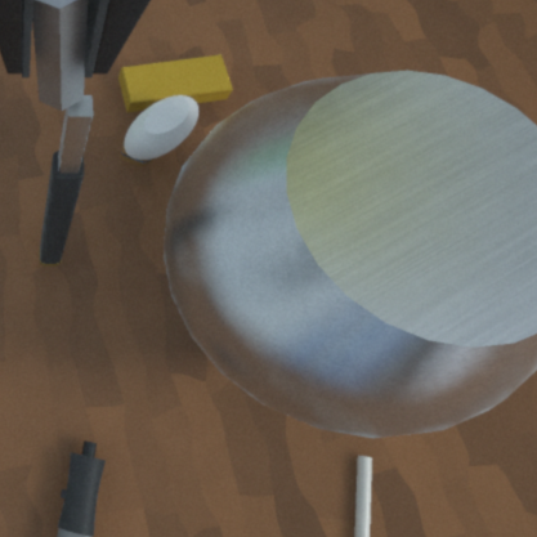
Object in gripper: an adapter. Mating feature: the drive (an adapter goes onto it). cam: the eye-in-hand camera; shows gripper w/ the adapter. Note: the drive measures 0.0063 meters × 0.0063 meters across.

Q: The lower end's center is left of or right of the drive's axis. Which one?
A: left

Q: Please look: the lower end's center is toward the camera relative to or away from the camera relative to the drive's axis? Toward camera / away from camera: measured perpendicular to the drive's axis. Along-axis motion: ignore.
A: away

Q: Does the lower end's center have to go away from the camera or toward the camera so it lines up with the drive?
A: toward
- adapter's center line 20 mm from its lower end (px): x=59, y=37
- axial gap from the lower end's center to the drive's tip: 1 mm
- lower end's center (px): x=60, y=89
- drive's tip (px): x=80, y=105
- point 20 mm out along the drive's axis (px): x=90, y=55
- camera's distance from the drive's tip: 15.0 cm

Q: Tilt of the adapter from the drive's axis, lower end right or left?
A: right

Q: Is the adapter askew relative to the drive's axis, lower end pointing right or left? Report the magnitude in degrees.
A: 5° right
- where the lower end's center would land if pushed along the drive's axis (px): x=60, y=92
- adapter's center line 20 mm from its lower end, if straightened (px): x=68, y=37
